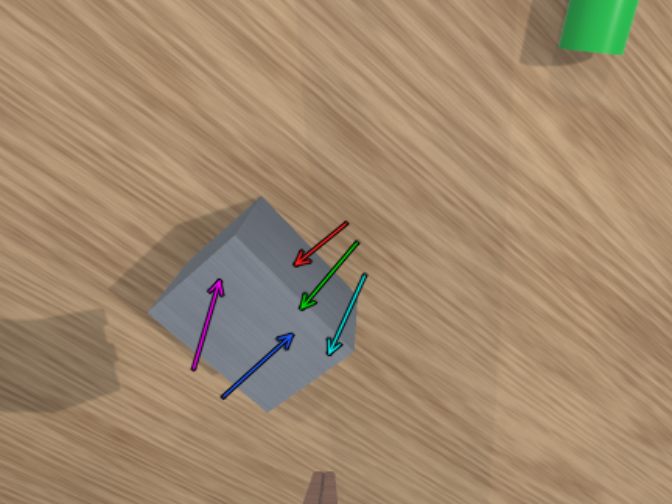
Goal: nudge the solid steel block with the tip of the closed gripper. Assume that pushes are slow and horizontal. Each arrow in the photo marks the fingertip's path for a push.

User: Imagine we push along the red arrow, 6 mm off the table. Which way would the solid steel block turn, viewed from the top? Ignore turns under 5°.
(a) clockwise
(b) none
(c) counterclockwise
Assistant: b
